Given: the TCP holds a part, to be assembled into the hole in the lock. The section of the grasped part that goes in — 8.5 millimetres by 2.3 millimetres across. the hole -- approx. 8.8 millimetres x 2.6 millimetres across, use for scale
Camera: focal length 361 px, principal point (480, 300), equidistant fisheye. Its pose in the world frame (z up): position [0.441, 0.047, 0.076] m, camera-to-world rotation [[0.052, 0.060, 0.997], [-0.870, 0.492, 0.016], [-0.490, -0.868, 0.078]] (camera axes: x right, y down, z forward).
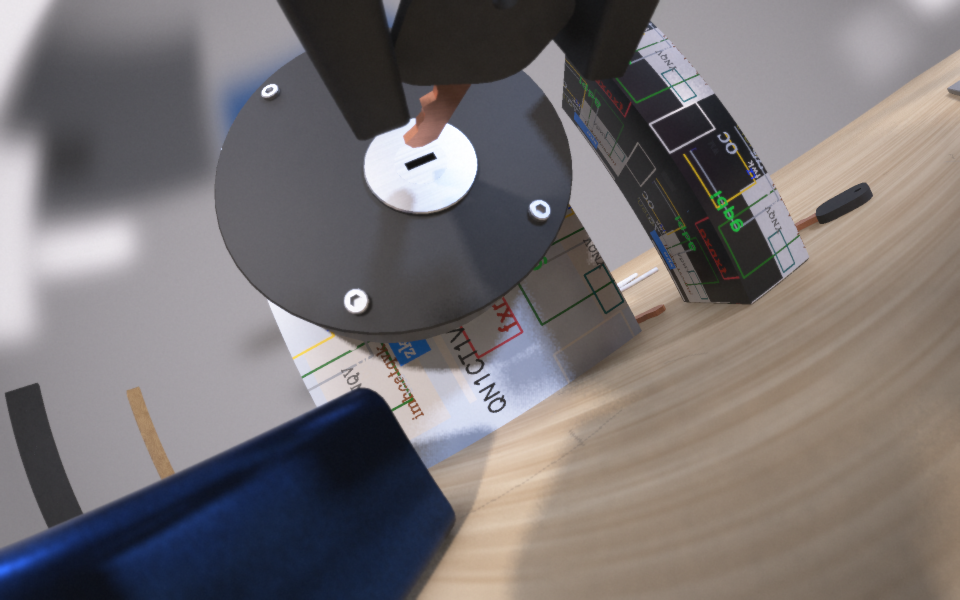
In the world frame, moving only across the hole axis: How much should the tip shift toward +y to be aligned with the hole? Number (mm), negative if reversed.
-1.5
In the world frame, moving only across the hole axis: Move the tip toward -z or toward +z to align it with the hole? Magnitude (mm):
0.4 mm +z
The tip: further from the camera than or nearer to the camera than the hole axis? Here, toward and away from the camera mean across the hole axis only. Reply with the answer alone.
Nearer
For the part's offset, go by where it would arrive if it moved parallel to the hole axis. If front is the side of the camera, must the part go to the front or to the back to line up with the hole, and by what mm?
To the back, 1.0 mm.
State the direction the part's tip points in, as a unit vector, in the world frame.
[0.90, 0.40, 0.17]
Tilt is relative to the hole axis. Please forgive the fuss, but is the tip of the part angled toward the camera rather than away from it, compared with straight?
No
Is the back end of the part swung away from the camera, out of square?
No
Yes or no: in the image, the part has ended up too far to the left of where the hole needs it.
Yes
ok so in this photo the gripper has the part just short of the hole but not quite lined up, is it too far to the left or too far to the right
too far to the left
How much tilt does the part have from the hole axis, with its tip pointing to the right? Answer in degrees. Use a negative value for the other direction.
-13
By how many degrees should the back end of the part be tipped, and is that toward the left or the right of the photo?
13°, toward the left.
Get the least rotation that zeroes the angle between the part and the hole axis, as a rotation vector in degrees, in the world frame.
[-2, 9, -10]
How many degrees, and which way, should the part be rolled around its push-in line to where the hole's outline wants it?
9° counterclockwise.
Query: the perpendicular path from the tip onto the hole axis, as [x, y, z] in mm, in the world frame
[0.4, -1.5, 0.4]
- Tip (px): (416, 143)
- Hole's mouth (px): (420, 161)
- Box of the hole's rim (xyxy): [404, 151, 437, 171]
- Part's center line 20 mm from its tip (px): (441, 96)
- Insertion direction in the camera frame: [-0.17, 0.18, 0.97]
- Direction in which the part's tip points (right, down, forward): [-0.39, 0.11, 0.92]
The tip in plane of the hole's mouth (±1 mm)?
No
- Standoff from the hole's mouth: 9.9 mm
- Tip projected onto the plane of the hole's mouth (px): (416, 164)
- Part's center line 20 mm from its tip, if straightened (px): (418, 88)
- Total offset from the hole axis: 1.6 mm
